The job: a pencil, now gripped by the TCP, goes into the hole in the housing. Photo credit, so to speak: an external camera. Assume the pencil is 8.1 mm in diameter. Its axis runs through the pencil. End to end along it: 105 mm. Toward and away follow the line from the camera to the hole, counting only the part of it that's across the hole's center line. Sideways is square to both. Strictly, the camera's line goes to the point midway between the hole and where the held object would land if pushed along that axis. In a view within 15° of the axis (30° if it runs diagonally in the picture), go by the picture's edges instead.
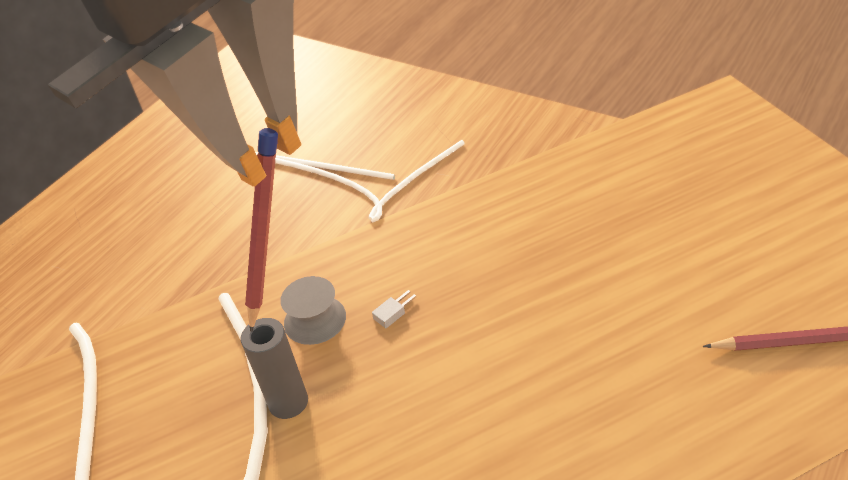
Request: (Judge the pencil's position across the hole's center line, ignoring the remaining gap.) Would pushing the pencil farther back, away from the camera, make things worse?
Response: No
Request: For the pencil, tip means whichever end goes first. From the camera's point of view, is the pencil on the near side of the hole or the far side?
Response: The near side.
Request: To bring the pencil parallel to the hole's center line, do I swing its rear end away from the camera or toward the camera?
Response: toward
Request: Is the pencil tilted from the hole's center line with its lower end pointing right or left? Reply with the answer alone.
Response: left
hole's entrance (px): (262, 334)
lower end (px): (251, 332)
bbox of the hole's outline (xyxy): [250, 325, 273, 343]
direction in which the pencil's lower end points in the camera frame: [-0.16, 0.87, 0.47]
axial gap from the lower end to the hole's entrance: 8.4 mm
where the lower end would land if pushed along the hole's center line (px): (255, 342)
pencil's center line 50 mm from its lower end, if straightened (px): (222, 261)
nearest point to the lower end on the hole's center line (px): (257, 323)
